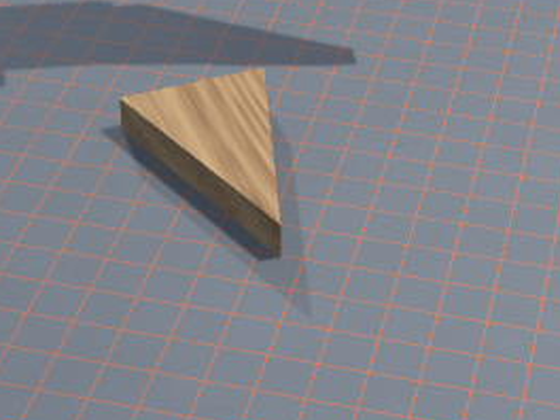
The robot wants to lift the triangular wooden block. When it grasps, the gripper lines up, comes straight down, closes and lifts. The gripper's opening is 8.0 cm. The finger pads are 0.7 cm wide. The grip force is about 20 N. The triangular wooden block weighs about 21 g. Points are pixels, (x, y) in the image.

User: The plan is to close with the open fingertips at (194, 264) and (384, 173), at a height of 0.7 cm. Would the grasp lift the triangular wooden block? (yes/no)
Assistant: yes
